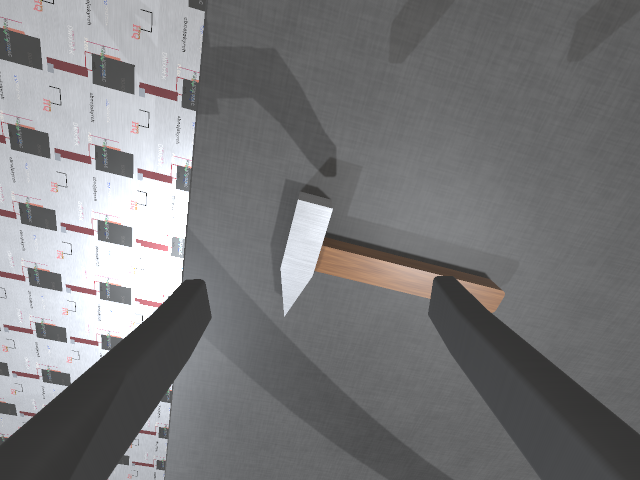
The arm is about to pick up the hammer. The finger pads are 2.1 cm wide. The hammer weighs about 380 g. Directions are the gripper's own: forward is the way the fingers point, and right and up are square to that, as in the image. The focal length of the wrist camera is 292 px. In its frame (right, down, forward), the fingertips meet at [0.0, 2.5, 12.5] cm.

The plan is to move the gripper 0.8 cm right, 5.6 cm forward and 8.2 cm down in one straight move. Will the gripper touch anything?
No.
